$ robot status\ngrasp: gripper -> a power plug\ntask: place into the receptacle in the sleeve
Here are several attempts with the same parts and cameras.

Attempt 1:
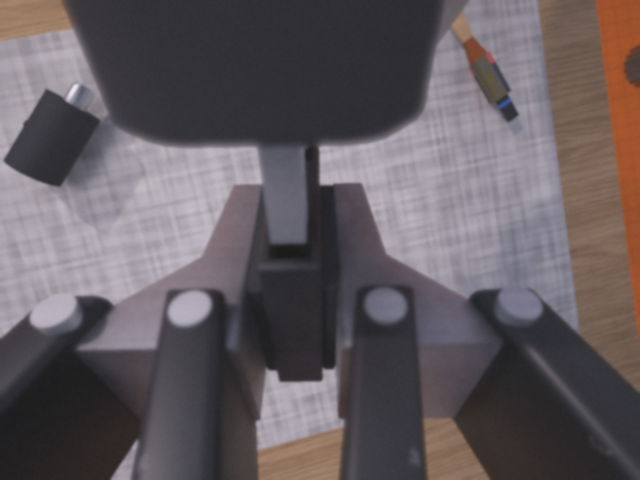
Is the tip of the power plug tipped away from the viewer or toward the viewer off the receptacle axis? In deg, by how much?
0°

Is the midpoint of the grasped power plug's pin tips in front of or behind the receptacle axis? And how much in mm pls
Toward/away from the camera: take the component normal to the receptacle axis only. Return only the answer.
0 mm

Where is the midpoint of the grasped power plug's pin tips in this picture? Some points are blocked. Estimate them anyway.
(293,178)

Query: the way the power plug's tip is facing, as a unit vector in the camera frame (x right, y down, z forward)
[0.01, 0.73, 0.68]

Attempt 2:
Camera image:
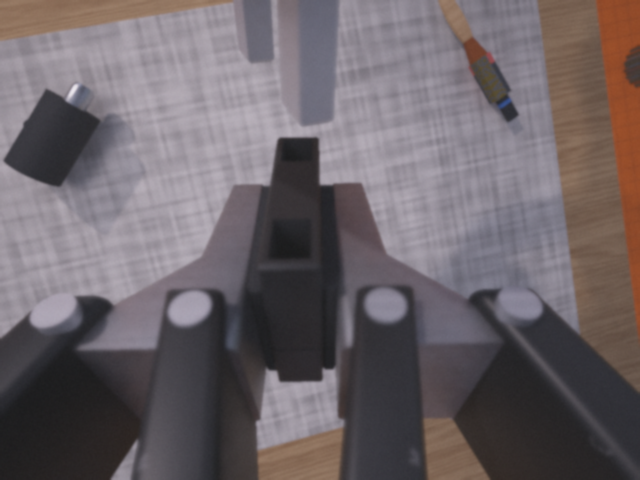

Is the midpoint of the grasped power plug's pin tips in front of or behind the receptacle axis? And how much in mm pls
7 mm behind

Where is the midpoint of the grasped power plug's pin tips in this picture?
(277,82)

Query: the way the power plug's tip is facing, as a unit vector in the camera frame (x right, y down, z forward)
[-0.03, 0.73, 0.68]

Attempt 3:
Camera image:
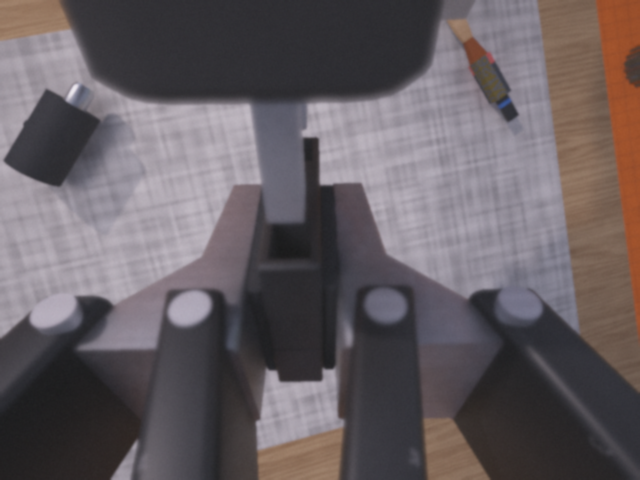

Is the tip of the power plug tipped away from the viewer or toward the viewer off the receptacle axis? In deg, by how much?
0°

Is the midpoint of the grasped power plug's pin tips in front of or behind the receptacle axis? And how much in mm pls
0 mm

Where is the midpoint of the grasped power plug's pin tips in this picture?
(291,158)

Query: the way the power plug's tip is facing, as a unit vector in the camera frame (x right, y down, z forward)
[0.01, 0.73, 0.69]
